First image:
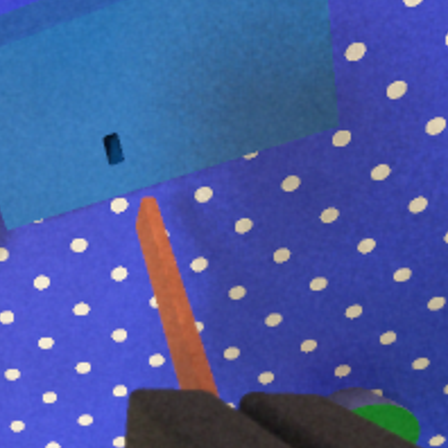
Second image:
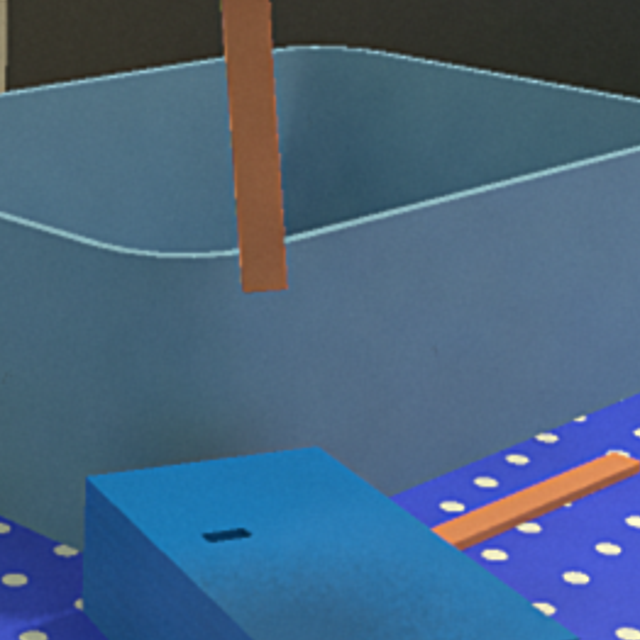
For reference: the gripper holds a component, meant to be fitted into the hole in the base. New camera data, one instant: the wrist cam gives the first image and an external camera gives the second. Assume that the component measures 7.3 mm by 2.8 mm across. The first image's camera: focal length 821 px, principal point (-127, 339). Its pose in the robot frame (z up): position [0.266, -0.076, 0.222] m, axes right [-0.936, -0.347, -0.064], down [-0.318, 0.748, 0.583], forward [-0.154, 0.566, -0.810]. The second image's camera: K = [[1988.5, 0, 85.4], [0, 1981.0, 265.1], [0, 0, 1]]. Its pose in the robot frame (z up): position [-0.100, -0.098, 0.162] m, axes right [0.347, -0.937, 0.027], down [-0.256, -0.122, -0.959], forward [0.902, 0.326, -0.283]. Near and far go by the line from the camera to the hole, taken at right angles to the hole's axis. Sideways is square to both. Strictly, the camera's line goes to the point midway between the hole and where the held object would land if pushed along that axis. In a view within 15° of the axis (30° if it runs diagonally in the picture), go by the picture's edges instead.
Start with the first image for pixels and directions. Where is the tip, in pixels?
(145, 211)
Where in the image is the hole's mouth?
(113, 149)
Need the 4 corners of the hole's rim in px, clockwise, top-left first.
(101, 136), (117, 131), (124, 161), (109, 166)
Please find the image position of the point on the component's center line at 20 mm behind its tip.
(163, 271)
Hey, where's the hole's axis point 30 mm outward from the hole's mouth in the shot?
(137, 203)
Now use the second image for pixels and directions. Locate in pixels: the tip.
(264, 289)
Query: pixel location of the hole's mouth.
(227, 535)
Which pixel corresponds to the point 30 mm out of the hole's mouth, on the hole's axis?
(235, 365)
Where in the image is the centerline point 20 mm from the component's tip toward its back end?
(256, 169)
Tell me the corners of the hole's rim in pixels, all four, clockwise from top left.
(199, 534), (244, 527), (254, 536), (209, 543)
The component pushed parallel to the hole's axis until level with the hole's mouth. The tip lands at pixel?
(251, 531)
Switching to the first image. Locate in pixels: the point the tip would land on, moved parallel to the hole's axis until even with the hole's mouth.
(109, 133)
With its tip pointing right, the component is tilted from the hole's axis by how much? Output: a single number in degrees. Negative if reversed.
4
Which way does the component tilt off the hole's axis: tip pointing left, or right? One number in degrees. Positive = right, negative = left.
4
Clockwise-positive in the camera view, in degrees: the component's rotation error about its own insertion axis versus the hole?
22°
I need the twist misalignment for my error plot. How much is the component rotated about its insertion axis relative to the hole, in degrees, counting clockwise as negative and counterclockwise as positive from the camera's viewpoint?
-22°
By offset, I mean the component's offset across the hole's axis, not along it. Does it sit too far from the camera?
No.
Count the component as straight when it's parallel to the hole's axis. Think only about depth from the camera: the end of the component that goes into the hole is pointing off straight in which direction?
Toward the camera
